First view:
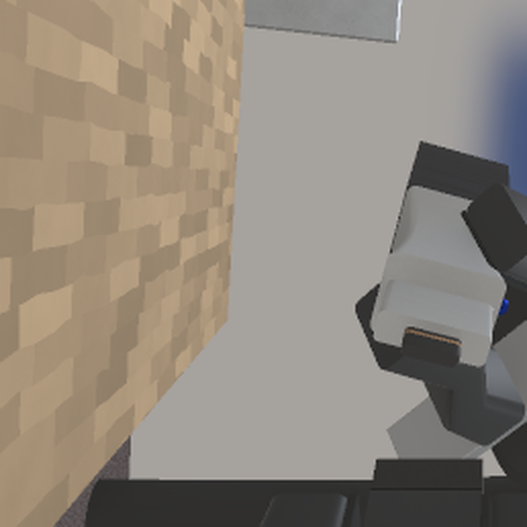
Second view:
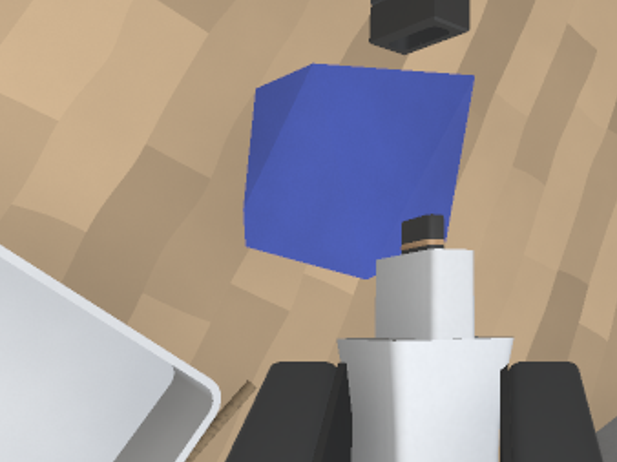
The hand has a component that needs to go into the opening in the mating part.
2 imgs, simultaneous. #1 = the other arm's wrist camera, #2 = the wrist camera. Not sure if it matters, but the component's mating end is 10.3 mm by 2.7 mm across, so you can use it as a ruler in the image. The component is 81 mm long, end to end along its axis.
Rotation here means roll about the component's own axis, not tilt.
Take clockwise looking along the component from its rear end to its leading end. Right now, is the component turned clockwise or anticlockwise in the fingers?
clockwise
